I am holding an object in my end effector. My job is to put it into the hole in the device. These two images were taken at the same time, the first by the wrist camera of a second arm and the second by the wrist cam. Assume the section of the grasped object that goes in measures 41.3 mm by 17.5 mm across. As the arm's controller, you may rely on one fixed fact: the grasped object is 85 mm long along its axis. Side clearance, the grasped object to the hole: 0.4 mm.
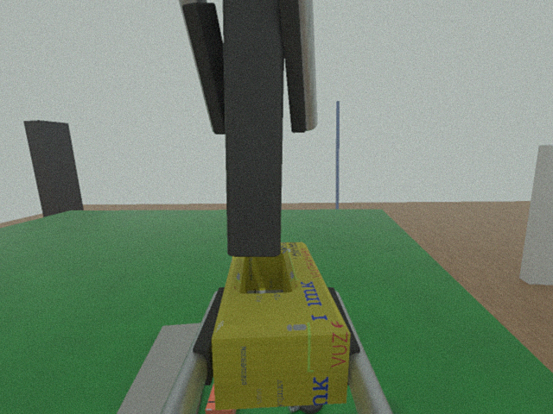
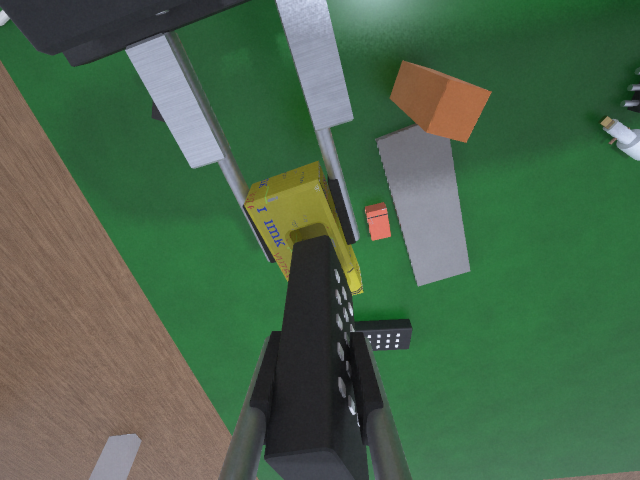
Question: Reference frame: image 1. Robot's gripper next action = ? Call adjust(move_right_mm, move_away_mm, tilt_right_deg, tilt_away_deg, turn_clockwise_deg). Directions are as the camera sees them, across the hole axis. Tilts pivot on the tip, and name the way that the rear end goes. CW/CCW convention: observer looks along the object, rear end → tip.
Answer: adjust(3.3, 2.7, -1, 0, -2)

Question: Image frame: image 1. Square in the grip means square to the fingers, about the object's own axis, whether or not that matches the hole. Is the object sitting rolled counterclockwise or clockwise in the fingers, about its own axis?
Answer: counterclockwise

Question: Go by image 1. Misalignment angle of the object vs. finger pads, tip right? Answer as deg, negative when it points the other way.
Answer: -1
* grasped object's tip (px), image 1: (256, 238)
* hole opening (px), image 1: (264, 265)
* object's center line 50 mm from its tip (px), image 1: (256, 104)
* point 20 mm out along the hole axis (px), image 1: (264, 218)
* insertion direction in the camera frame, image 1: [0.00, 0.98, 0.20]
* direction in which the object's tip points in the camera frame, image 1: [-0.01, 0.98, 0.19]
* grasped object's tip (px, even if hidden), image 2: (324, 271)
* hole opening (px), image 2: (319, 261)
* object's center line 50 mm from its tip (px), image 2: (323, 366)
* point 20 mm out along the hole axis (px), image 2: (319, 288)
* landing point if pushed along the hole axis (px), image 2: (324, 255)
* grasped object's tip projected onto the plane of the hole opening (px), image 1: (256, 268)
